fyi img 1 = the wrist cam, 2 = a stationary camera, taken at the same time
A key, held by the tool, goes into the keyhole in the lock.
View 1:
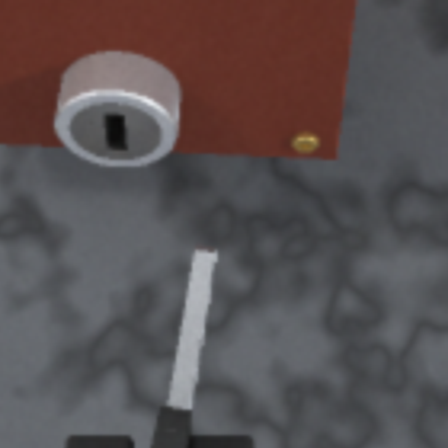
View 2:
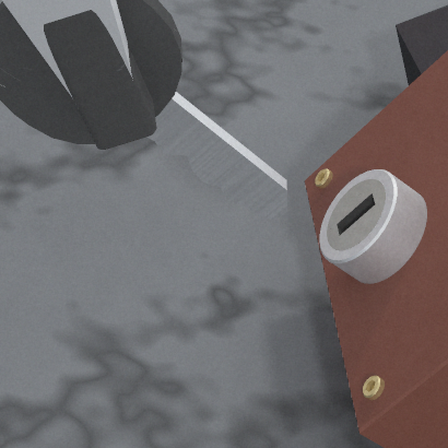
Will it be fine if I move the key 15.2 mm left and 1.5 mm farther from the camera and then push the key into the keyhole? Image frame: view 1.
Not yet. Tilt the key's rear end 5° right, pivoting on its tip. Roll it 3° counterclockwise, as seen from its rear end. Then make that move, and guide it straight in.
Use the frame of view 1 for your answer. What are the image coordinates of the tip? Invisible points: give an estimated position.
(206, 251)
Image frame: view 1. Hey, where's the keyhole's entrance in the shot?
(115, 132)
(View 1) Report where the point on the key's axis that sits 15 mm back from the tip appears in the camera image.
(191, 342)
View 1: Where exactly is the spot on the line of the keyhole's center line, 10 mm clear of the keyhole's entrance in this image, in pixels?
(108, 184)
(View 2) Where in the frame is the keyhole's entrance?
(355, 214)
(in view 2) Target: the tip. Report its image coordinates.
(281, 211)
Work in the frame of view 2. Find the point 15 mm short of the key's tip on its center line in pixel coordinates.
(212, 157)
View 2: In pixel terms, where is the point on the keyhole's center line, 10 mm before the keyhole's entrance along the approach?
(315, 186)
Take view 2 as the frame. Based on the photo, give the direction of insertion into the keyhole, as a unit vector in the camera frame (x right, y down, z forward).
[0.71, 0.49, 0.51]
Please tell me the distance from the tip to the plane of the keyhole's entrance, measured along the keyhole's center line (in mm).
20.9
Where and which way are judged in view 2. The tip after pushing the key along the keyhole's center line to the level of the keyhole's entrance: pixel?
(371, 271)
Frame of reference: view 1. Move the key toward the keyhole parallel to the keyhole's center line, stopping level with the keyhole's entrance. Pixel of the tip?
(214, 136)
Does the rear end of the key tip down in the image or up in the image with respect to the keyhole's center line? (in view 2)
up
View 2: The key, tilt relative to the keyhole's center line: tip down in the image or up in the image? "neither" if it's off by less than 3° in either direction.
down
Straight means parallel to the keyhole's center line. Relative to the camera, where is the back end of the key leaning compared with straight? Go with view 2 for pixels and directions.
Away from the camera
